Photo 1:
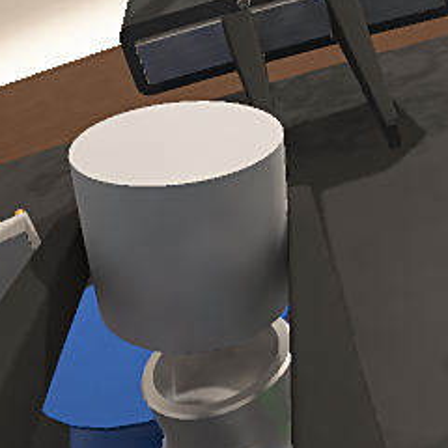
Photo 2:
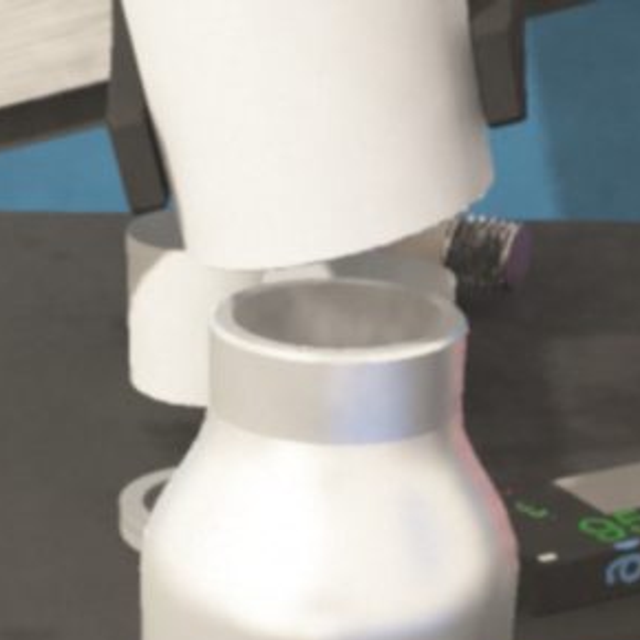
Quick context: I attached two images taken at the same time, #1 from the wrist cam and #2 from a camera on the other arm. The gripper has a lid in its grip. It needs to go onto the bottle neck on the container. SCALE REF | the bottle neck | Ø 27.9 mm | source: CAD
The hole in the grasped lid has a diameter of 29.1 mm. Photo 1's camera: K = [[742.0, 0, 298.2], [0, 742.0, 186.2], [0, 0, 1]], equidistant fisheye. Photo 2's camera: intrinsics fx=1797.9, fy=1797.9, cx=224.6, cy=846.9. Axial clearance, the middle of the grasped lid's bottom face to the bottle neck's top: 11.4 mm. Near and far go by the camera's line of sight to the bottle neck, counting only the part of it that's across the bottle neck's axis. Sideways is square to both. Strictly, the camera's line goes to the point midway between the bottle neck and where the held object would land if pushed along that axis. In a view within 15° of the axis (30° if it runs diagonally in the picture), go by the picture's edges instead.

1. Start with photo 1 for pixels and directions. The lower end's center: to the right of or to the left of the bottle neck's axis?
right
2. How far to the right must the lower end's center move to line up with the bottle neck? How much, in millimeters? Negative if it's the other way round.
-1.4
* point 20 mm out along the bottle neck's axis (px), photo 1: (171, 262)
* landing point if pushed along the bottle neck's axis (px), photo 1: (217, 345)
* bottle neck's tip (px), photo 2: (337, 314)
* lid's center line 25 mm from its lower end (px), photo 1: (177, 155)
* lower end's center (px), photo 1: (194, 293)
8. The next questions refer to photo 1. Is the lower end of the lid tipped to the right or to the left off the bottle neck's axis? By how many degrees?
left, 13°
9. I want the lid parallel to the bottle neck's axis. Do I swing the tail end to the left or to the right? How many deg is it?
left, 13°
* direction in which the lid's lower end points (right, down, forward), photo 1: [0.04, 0.90, 0.44]
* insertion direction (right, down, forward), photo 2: [0.00, 0.83, 0.56]
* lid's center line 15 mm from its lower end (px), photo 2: (306, 61)
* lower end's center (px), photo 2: (338, 213)
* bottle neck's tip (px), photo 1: (214, 357)
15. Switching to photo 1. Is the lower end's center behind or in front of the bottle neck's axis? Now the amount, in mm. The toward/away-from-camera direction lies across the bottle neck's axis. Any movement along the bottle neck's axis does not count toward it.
behind, 3.0 mm
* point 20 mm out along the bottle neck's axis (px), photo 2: (344, 118)
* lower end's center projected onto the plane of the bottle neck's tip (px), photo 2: (334, 323)
